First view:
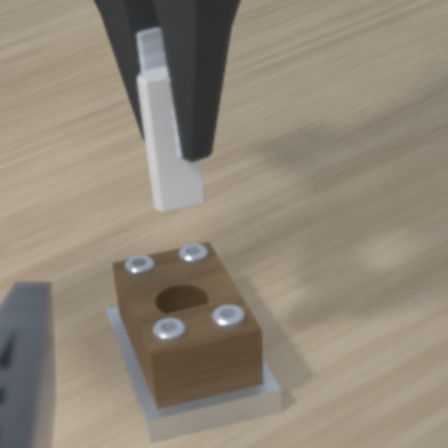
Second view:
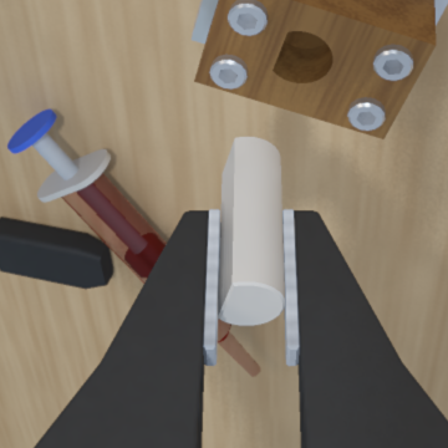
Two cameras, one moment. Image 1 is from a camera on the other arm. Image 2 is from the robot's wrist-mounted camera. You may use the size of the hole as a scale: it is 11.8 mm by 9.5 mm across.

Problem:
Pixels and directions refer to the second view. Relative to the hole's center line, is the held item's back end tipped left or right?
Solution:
right
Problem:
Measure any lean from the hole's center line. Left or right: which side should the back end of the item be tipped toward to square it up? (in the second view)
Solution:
Left
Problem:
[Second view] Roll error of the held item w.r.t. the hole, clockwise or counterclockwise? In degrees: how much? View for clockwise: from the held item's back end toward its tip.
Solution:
1° counterclockwise
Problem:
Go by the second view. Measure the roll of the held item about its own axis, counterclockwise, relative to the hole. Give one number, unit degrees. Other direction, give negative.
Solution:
+1
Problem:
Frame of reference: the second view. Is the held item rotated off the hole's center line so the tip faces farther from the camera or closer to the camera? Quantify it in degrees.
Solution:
1° closer
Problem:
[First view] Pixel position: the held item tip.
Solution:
(179,204)
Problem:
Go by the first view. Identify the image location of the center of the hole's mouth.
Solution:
(181,300)
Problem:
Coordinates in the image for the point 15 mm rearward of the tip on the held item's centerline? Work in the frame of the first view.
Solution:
(171,131)
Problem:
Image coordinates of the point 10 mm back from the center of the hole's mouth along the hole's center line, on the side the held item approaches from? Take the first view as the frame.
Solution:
(178,262)
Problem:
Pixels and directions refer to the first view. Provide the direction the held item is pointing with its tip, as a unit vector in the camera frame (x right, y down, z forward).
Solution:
[0.14, 0.88, 0.45]
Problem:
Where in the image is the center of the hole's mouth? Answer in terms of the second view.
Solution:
(299,57)
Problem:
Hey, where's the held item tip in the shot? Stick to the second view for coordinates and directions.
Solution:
(247,158)
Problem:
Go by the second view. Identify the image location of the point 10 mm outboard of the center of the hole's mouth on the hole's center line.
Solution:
(293,94)
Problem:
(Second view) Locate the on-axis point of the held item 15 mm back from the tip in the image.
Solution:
(246,236)
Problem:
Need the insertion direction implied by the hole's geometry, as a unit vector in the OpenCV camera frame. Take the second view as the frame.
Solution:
[0.14, -0.67, 0.73]
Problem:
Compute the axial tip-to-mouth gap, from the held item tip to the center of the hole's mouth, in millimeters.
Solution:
27.2
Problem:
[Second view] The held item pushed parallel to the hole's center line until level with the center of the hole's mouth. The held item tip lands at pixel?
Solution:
(269,49)
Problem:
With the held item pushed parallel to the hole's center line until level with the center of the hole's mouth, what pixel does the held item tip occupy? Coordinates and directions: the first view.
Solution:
(189,313)
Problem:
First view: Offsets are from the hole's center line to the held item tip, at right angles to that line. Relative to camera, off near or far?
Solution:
Near
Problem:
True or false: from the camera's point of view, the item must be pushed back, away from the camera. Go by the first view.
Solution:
True
